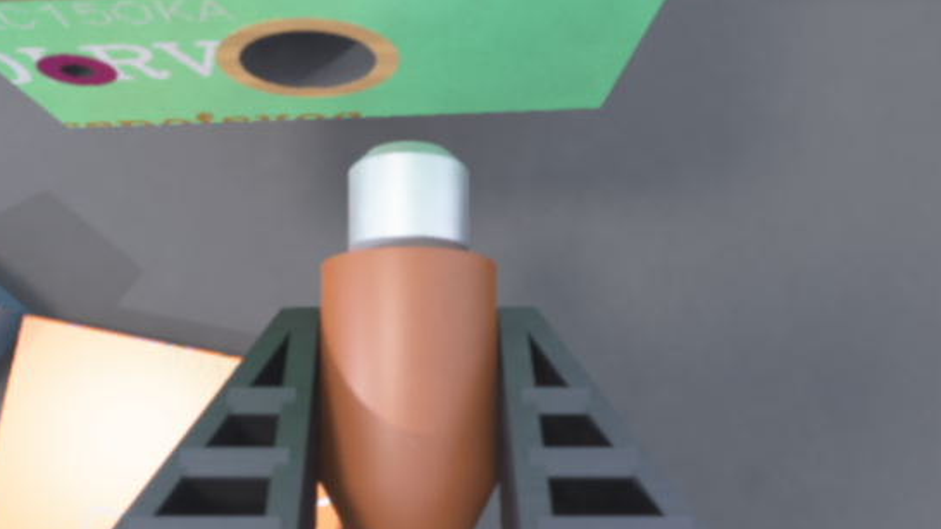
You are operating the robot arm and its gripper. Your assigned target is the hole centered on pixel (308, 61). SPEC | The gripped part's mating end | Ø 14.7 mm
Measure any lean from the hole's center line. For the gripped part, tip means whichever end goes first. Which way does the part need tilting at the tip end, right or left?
Left

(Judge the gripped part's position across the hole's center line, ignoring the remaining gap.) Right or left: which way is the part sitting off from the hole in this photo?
right

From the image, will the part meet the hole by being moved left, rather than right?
Yes

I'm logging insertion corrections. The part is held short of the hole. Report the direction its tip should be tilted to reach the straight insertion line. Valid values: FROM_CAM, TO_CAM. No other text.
TO_CAM

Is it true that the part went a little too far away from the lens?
Yes

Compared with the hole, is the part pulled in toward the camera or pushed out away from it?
Pushed out
